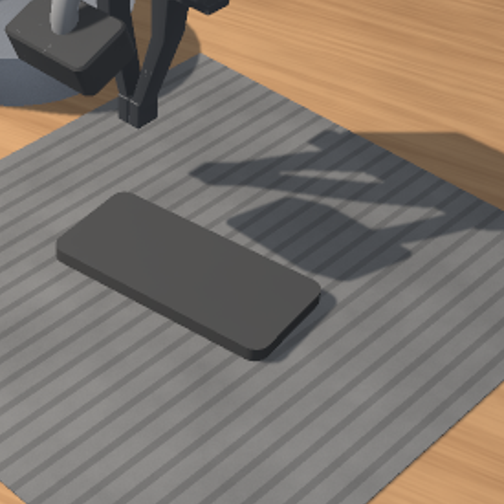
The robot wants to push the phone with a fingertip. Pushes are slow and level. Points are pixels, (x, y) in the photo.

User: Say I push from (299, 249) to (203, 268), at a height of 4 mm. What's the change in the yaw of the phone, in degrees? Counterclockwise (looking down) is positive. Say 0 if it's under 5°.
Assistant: -6
